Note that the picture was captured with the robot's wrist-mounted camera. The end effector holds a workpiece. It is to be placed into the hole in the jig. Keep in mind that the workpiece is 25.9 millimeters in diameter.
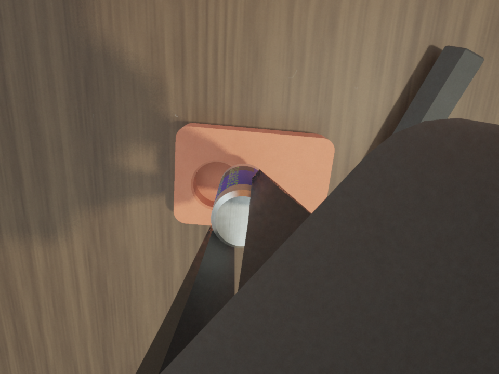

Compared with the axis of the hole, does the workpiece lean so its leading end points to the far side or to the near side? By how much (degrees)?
0°
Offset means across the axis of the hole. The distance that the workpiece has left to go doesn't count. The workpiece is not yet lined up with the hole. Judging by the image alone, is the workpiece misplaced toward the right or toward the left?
Toward the right
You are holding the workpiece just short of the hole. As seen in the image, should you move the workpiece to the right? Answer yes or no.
No
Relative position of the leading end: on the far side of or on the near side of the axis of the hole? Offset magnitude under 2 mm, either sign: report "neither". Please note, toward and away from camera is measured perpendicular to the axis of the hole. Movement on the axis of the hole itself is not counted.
near side
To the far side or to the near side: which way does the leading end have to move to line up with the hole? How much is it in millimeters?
7.8 mm to the far side
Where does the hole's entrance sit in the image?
(217, 185)
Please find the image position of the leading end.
(243, 185)
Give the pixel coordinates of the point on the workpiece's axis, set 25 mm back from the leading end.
(243, 201)
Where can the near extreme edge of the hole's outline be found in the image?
(220, 162)
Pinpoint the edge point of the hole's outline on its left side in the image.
(193, 181)
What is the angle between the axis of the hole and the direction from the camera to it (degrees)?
18
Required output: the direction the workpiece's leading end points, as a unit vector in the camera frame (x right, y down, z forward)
[0.00, -0.29, 0.96]
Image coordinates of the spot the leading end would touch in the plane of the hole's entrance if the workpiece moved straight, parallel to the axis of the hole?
(244, 177)
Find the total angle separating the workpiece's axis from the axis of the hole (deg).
0
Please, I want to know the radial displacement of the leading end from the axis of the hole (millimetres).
16.8
